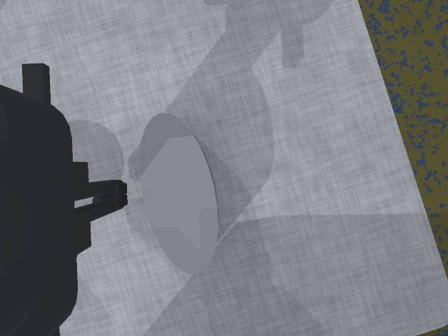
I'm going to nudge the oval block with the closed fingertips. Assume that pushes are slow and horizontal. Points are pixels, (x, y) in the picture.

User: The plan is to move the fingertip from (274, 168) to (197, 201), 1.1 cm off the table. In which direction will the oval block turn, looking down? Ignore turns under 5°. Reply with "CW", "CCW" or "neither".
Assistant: CW
